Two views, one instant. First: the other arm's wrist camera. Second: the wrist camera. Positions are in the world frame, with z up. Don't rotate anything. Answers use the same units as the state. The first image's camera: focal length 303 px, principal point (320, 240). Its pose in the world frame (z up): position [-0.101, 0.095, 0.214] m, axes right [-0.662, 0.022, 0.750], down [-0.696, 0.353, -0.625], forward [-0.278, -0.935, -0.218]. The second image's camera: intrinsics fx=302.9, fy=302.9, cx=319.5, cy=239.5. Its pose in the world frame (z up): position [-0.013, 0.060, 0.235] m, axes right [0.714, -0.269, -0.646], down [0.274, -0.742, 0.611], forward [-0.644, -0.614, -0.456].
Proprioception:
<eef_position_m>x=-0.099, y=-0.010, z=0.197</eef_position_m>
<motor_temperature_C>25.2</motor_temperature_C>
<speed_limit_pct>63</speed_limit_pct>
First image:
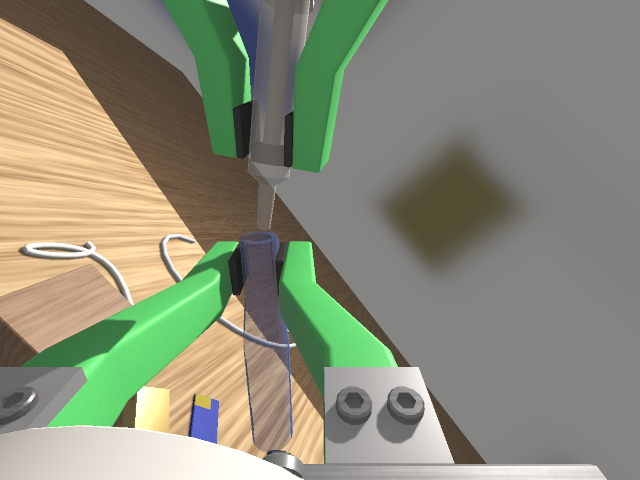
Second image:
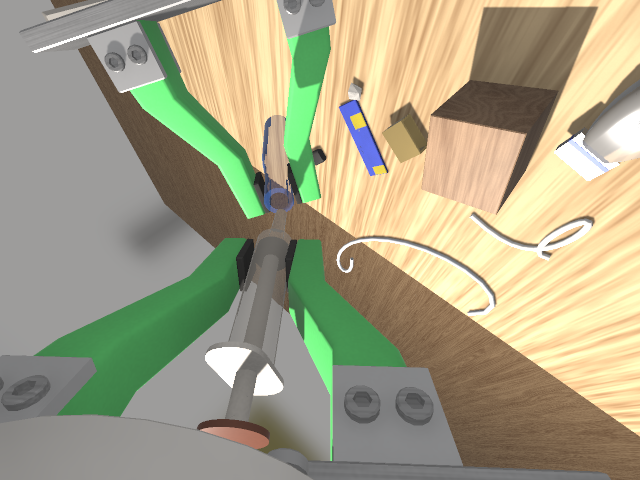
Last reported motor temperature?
25.2 C
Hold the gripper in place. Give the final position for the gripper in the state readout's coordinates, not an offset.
x=-0.099, y=-0.010, z=0.197
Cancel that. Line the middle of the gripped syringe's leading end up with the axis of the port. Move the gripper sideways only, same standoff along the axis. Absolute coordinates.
x=-0.098, y=-0.005, z=0.196
